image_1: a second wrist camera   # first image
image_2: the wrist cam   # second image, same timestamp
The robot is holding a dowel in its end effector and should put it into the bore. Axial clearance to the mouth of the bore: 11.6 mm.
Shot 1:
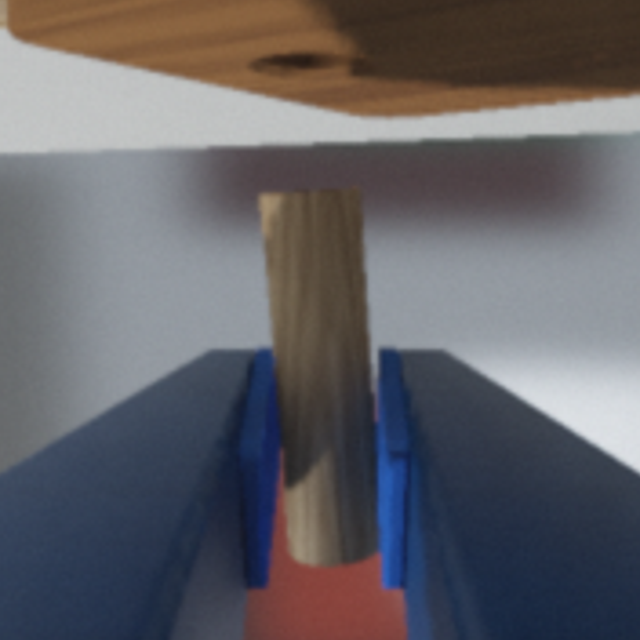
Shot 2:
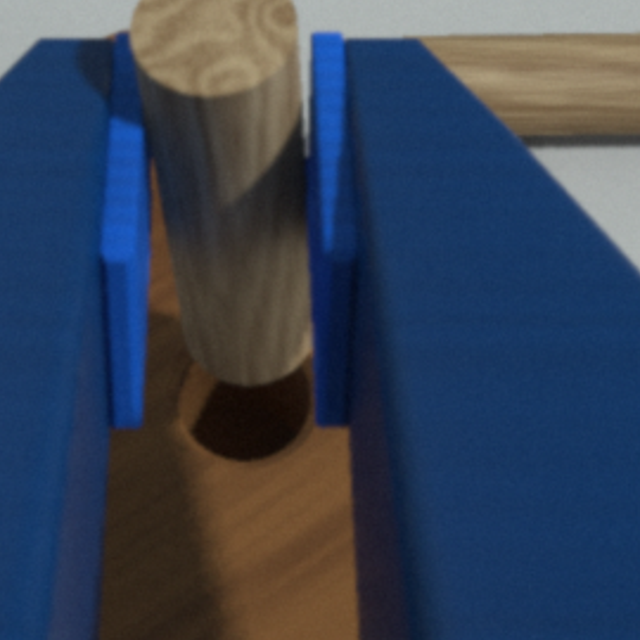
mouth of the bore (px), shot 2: (244, 392)
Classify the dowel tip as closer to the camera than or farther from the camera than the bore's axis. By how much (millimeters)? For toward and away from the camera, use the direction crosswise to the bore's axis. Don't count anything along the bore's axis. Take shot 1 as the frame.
0.9 mm farther
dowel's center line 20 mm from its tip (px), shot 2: (232, 181)
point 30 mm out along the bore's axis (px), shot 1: (314, 378)
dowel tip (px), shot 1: (310, 191)
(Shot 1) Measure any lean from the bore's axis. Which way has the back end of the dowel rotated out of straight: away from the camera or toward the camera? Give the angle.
Away from the camera, 4°
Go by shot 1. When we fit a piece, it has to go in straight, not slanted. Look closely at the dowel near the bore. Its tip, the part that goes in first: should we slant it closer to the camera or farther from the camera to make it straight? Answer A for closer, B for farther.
B
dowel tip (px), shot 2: (250, 323)
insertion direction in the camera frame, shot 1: [0.00, -0.99, -0.13]
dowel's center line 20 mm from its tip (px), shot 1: (324, 389)
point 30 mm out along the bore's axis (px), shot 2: (247, 224)
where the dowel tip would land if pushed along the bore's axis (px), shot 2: (248, 382)
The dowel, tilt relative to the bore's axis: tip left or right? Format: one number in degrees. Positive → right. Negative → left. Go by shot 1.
-4
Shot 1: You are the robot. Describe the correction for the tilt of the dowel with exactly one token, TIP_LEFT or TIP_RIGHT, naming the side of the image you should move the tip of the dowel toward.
TIP_RIGHT
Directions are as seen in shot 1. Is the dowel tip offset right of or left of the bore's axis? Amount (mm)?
0.3 mm left
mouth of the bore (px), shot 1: (313, 67)
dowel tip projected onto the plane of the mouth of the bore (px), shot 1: (309, 68)
